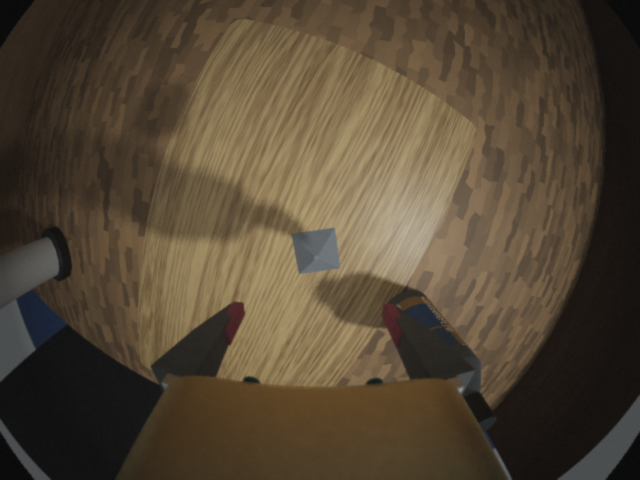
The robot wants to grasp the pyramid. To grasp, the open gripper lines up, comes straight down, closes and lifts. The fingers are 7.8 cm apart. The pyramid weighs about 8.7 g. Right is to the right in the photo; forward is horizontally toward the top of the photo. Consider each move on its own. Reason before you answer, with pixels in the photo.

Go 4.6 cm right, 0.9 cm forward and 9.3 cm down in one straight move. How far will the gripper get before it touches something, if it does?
Path of the gripper's tip: (313, 311) to (364, 247)
Height above the table: 9.4 cm to 0.1 cm
After 8.8 cm, a finger hits the pyramid at (313, 254).
Answer: About 8.8 cm

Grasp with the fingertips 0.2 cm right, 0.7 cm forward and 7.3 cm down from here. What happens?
Open fingertips: (270, 255) and (362, 257)
Their height above the table: 2.1 cm
Way in: clear.
Between the pads: nothing. They close 0.4 cm short of it.
Answer: The fingers miss it, and close on air.
